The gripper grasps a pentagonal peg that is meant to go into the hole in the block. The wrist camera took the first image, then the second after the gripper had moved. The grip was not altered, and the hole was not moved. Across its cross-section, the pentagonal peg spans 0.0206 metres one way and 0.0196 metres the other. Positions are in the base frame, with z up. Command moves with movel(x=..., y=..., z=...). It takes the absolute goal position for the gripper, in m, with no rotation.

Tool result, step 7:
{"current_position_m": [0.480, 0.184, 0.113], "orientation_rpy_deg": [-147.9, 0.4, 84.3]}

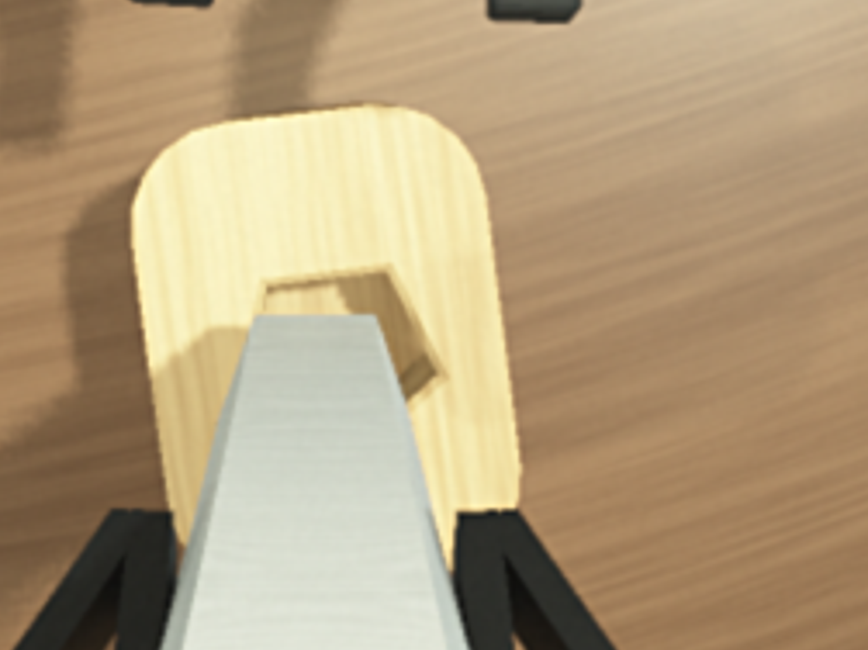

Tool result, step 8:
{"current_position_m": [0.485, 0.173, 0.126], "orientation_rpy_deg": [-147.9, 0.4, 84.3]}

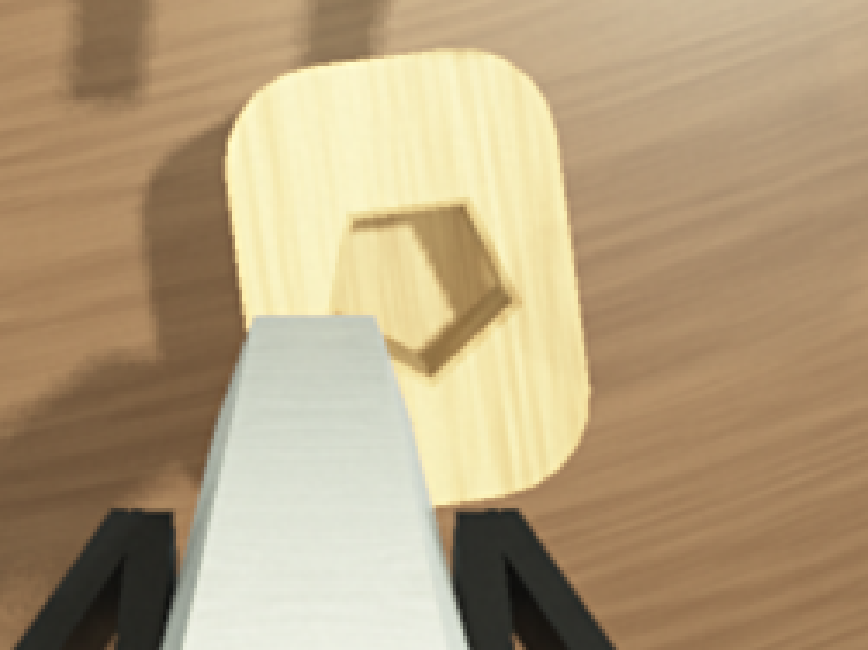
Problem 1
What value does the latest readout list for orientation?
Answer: [-147.9, 0.4, 84.3]
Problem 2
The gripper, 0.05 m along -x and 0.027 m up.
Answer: movel(x=0.435, y=0.173, z=0.153)
